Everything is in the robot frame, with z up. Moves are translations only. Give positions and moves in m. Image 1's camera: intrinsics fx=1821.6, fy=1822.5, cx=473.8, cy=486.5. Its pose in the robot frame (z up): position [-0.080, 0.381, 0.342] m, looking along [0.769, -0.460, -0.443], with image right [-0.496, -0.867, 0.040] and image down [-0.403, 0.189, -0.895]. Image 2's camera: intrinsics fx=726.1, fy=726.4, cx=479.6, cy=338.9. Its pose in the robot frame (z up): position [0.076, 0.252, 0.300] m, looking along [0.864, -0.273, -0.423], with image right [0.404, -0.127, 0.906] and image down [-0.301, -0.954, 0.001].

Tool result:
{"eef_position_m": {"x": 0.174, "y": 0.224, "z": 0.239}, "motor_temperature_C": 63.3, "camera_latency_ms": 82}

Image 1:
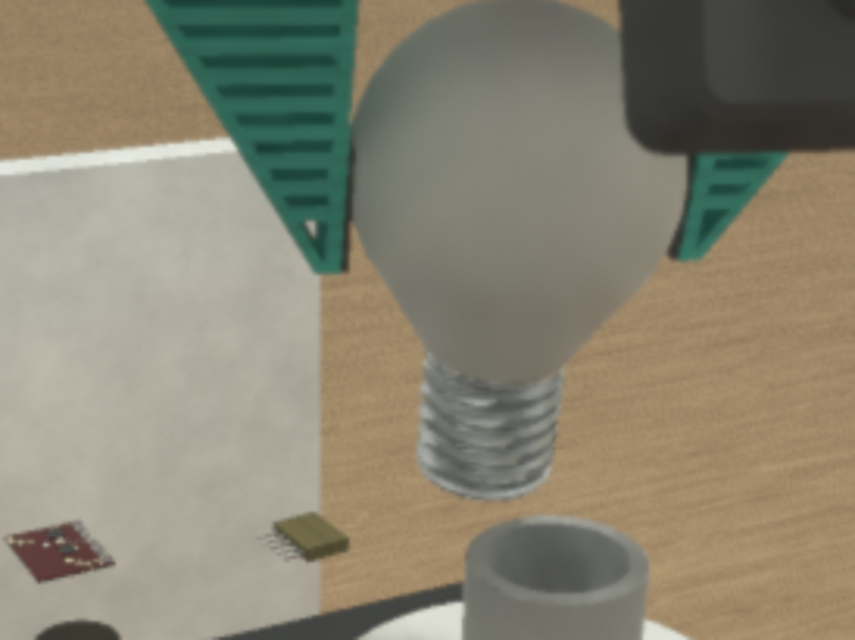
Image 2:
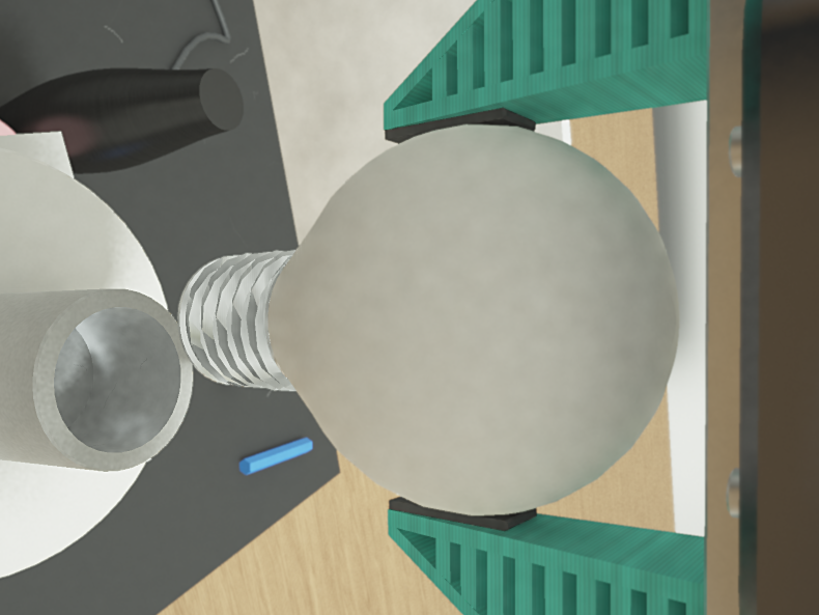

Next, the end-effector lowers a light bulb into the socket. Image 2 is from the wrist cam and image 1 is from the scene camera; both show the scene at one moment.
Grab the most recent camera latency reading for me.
82 ms
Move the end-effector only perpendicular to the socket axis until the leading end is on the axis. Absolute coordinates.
{"x": 0.156, "y": 0.218, "z": 0.239}
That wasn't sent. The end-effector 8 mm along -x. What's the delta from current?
{"x": -0.008, "y": 0.000, "z": 0.000}
